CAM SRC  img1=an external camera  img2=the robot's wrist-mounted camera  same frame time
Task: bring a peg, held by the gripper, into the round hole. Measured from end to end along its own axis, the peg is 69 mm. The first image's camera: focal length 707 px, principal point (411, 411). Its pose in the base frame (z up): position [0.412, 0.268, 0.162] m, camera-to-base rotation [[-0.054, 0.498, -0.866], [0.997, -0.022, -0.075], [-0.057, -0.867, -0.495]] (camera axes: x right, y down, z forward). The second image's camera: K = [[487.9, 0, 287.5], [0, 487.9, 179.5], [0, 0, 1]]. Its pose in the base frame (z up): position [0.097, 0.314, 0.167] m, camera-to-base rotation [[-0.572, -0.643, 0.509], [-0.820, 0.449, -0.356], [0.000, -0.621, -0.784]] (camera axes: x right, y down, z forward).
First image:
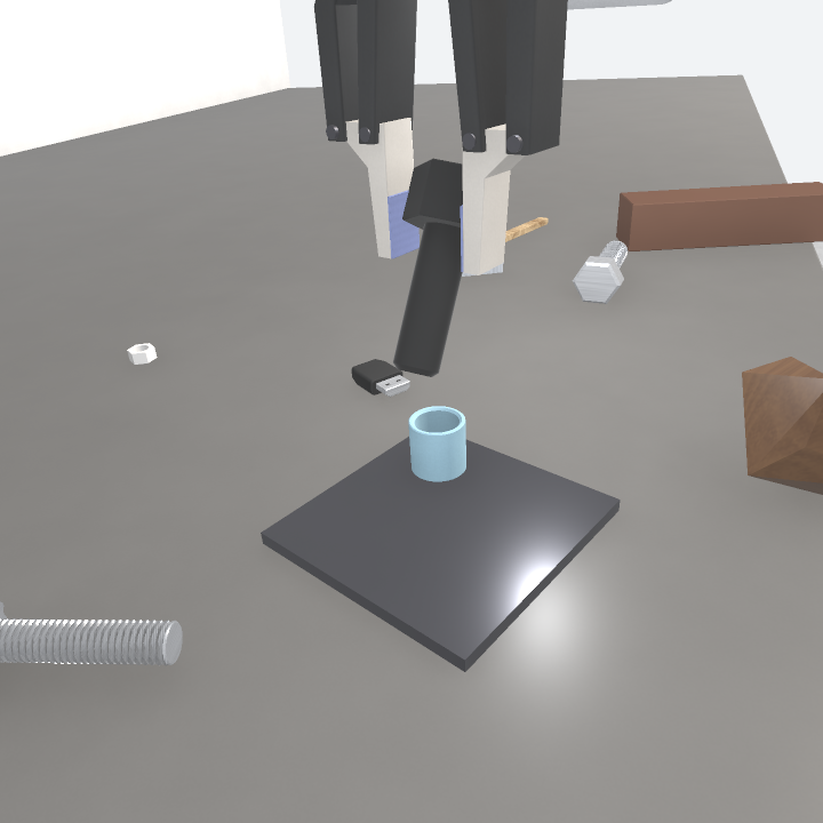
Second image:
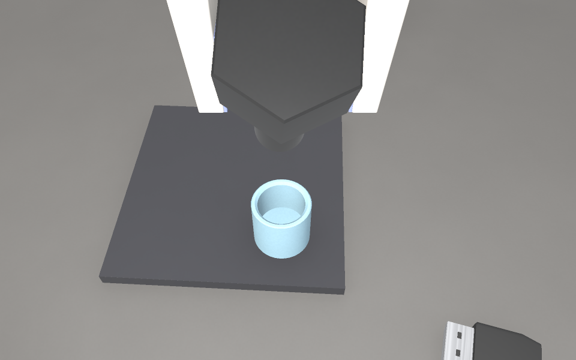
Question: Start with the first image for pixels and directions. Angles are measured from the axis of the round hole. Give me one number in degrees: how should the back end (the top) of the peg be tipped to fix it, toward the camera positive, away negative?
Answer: +26°
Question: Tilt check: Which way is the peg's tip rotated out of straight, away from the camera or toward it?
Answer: The tip is rotated 26° toward the camera.
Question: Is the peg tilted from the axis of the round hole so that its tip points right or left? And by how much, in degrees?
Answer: left, 16°
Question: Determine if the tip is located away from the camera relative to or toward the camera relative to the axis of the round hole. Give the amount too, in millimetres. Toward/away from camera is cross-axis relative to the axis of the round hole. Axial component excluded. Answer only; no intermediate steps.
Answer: toward, 9.7 mm
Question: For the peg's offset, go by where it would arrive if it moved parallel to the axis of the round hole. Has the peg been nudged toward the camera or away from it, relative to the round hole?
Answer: Toward it
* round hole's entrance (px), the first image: (436, 419)
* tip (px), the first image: (414, 373)
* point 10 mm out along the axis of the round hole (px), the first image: (435, 396)
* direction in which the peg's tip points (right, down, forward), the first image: [-0.23, 0.97, 0.07]
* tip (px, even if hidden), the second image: (279, 128)
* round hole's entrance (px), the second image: (281, 202)
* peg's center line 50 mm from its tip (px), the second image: (285, 75)
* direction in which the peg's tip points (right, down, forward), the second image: [-0.05, 0.14, 0.99]
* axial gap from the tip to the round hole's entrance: 25.0 mm
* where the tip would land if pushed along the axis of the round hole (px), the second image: (280, 175)
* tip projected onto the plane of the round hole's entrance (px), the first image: (418, 434)
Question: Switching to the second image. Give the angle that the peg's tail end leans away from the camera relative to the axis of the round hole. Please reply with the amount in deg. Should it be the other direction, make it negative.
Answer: -30
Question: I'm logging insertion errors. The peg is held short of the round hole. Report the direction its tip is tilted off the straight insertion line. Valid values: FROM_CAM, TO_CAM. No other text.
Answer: FROM_CAM
